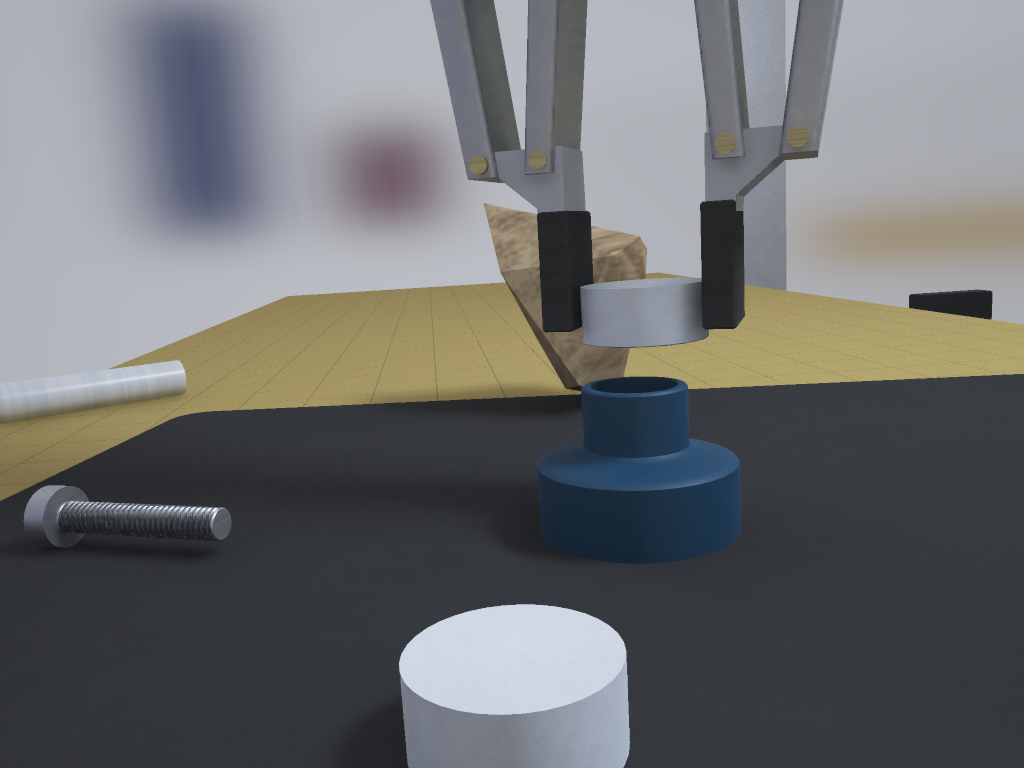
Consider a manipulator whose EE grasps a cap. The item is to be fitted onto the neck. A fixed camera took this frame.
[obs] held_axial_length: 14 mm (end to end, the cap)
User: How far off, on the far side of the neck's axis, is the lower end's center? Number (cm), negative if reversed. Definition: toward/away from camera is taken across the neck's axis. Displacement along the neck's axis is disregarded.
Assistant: 1.71
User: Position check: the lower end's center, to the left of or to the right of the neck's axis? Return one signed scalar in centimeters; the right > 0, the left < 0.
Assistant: 0.31
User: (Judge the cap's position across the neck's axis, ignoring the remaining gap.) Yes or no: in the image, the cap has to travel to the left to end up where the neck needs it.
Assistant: Yes
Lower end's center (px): (645, 338)
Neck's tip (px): (634, 385)
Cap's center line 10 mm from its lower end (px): (643, 298)
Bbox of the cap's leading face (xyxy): [583, 330, 709, 348]
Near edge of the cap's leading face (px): (646, 347)
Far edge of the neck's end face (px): (634, 376)
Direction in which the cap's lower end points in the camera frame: [0.07, 0.98, 0.17]
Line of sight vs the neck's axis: 80°
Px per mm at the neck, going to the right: 4.4
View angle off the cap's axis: 83°
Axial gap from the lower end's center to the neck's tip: 0.85 cm
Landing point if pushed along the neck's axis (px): (646, 372)
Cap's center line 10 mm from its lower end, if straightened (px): (644, 298)
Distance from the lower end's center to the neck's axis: 1.73 cm
